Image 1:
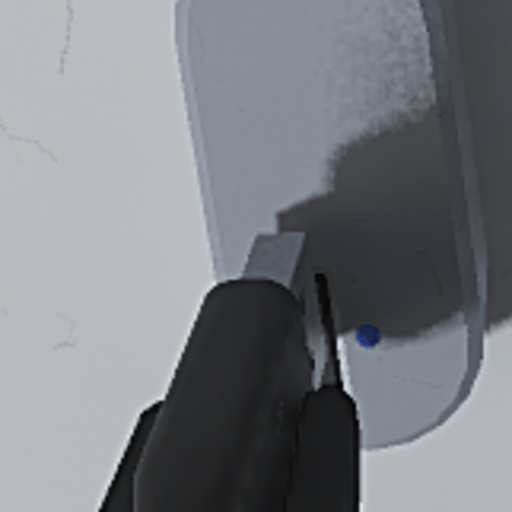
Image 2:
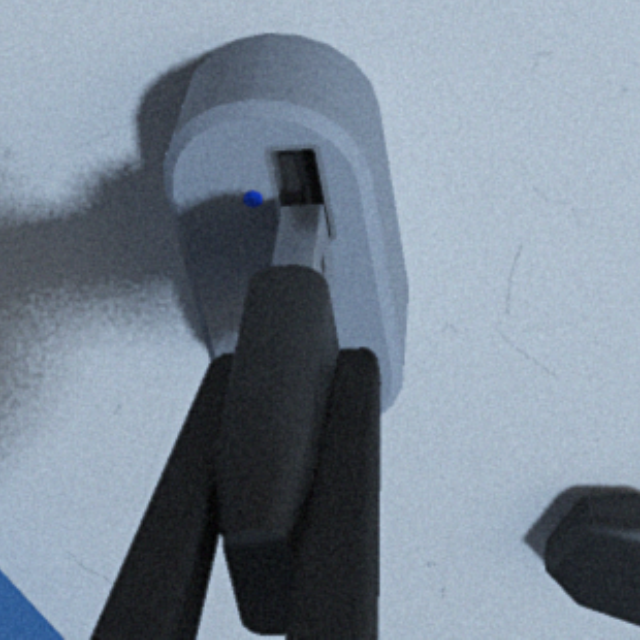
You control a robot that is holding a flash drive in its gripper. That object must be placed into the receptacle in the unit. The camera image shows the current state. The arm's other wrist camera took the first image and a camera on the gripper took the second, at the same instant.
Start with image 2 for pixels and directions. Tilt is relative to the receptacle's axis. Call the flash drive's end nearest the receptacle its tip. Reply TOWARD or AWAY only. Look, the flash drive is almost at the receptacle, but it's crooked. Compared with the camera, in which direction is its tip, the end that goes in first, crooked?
AWAY
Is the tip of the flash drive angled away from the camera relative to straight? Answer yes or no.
yes
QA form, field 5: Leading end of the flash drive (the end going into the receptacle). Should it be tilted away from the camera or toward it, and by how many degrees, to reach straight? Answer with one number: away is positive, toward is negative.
-2.0°
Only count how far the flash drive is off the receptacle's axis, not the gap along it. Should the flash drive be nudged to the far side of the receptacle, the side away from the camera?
No
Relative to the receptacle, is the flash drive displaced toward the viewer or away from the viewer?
Away from the viewer
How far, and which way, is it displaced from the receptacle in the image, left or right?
1.9 mm right
